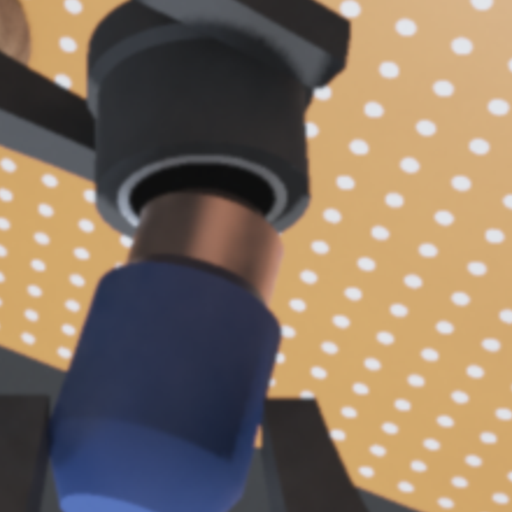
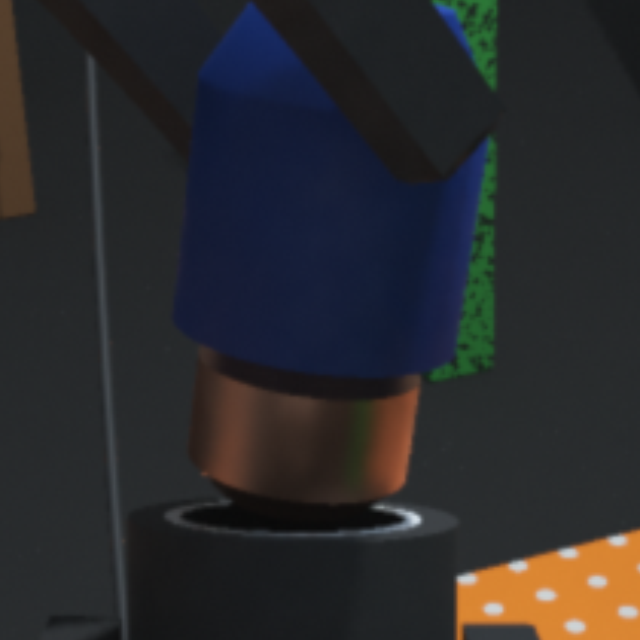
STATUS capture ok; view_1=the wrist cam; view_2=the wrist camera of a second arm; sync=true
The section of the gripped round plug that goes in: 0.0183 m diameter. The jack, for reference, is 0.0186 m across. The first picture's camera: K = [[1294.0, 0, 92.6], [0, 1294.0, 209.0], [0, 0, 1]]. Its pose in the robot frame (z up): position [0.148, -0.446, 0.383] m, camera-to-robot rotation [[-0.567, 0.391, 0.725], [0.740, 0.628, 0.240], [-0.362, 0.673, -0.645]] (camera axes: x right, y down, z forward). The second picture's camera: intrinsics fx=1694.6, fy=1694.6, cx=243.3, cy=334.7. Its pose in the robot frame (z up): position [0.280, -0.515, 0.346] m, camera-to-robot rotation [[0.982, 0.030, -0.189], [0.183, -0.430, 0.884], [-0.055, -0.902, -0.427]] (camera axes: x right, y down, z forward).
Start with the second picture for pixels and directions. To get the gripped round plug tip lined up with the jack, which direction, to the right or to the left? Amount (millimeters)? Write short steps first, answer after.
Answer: Tip at [292, 491], jack at [292, 517]
Gap along the axis ≈ 1.9 mm
Pushed straight in, it lands at [292, 513]
Its miss has a component of 0.2 px to the left
Scale that way ≈ 12.07 px/mm
Offset = 0.2 / 12.07 = 0.0 mm
So: 0.0 mm
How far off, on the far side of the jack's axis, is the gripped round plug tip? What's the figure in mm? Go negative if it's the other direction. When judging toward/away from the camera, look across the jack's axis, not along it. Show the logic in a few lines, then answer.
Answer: The second picture: tip at [292, 491], jack at [292, 517]
The first picture: tip at [216, 217], jack at [201, 200]
Let g be the gap along the axis, d the offset away from the second picture's camera, and s the offset to the right in the second picture
s ≈ 0.0 mm
In the second picture it looks 2.1 mm out along the axis: 0.99 g + 0.14 d = 2.1
In the first picture it looks 1.8 mm across the axis (right is positive): 0.87 d - 0.5 s = 1.8
Solving: g = 1.8 mm, d = 2.1 mm
So: +2.1
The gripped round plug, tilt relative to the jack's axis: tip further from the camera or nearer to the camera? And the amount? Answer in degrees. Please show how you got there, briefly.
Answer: If it were straight, the gripped round plug would be seen about 83° from end-on
It's seen about 69° from end-on
Its tail end leans 83 - 69 = 14° nearer to the camera, so its tip points further from the camera
So: Further, 14°
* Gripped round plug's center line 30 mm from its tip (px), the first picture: [151, 435]
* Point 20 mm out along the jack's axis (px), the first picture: [204, 346]
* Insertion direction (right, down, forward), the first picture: [0.03, -0.86, 0.50]
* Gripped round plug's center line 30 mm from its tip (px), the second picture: [339, 136]
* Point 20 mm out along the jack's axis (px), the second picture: [295, 273]
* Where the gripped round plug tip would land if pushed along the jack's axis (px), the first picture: [216, 204]
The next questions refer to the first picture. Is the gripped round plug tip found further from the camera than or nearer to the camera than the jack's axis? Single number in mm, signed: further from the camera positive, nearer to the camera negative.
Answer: +1.1
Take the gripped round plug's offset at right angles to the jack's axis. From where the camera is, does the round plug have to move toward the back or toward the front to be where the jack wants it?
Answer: front
